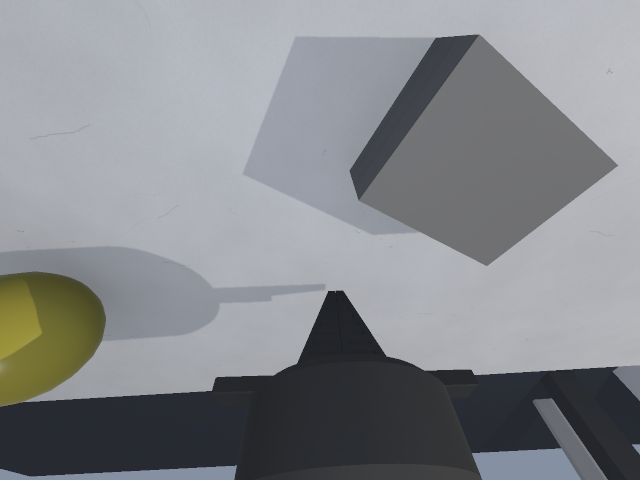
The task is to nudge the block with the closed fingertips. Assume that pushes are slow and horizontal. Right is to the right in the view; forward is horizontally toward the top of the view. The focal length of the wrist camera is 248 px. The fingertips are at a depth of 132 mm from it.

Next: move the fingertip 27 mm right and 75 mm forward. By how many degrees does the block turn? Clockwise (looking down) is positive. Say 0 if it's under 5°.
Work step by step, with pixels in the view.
The push goes from [335, 293] to [421, 151].
In the view, it goes mostly up.
The center of mass is at [465, 168]. Projected to the push's height, it's at [456, 161].
The push's line passes left of the center of mass.
Pushing up, left of the center of mass, turns it clockwise.
Answer: 19

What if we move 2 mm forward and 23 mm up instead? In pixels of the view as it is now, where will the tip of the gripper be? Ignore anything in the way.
[339, 331]

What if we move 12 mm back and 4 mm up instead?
[335, 313]

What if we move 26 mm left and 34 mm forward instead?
[279, 245]

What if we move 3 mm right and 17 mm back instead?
[339, 312]
